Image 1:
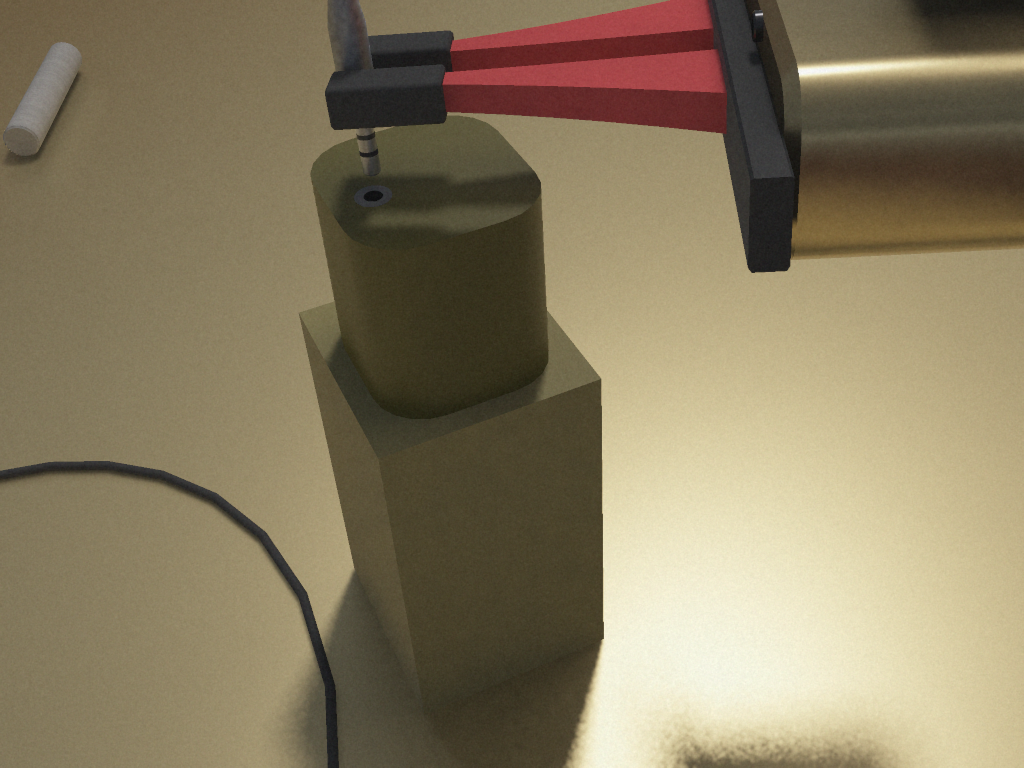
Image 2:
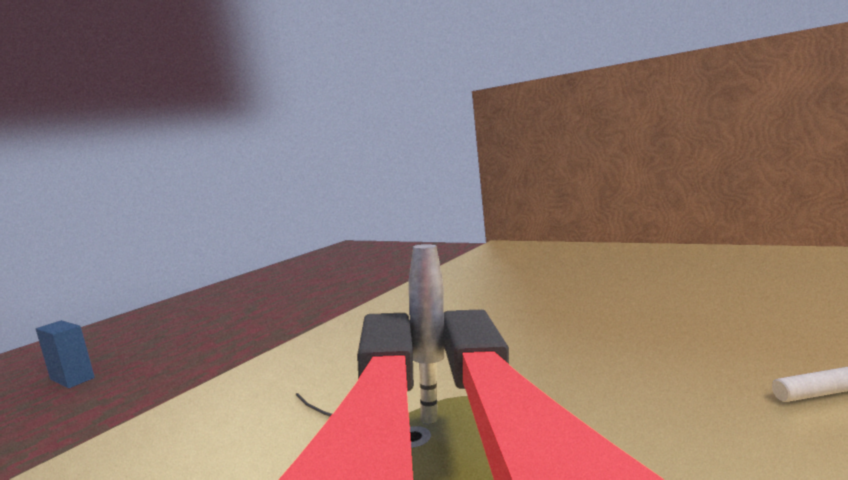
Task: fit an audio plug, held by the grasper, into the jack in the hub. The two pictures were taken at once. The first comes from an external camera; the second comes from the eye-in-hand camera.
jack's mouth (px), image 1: x=373, y=196
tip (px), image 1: x=372, y=173
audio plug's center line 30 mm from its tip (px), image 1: x=346, y=21
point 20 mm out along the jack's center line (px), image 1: x=358, y=103
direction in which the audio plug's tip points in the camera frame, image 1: [0.09, 0.80, 0.60]
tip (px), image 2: x=429, y=421
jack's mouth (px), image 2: x=413, y=436
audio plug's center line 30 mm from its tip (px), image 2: x=425, y=279
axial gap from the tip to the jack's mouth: 2.8 mm
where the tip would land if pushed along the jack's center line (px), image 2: x=430, y=433
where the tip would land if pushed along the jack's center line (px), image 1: x=374, y=185

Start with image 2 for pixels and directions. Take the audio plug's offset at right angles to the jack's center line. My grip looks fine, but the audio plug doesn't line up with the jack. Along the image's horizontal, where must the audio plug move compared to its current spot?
To the left of it.

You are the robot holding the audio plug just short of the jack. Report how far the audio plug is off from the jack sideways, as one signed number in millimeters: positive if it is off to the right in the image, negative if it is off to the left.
+3.6 mm

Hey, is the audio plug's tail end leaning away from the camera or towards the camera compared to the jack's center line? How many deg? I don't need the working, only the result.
away, 2°

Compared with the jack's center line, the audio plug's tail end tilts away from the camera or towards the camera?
away

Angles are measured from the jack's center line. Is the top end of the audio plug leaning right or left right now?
Right

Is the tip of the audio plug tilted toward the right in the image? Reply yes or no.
no
